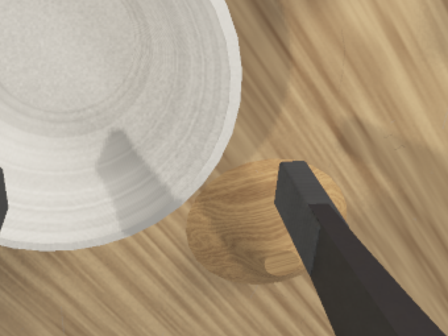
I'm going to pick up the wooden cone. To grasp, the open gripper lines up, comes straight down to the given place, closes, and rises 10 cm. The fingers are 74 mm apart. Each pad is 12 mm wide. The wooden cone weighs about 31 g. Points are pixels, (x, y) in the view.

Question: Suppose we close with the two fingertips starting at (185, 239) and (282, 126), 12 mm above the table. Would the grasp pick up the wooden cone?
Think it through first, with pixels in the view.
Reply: Way in: clear.
Between the pads: nothing. They close 7 mm short of it.
Answer: No.
